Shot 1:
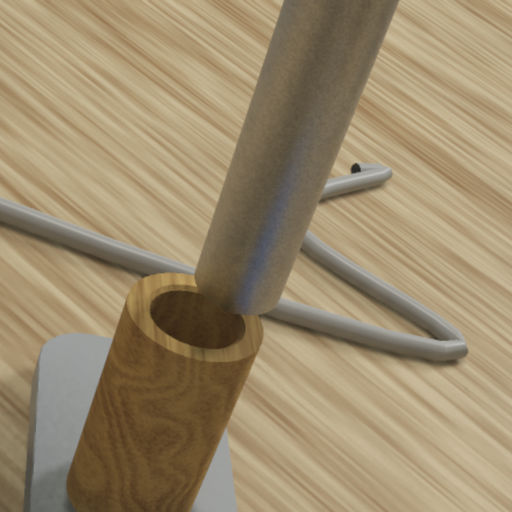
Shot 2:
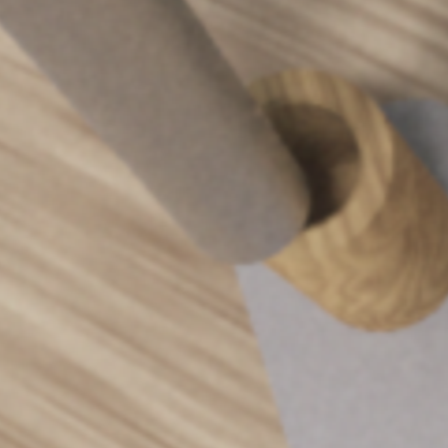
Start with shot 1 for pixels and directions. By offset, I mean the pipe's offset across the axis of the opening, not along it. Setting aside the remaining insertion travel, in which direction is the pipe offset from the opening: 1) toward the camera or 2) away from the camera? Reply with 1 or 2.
2
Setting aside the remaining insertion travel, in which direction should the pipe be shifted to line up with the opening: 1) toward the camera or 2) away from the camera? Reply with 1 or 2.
1
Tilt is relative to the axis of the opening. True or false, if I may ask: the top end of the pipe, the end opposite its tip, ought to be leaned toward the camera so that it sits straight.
False
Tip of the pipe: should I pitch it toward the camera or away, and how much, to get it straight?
Toward, 7°
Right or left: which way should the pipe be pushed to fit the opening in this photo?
It should be pushed to the left.
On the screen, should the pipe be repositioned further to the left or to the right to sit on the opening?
It should be repositioned further to the left.
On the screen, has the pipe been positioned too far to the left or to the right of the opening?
It has been positioned too far to the right.
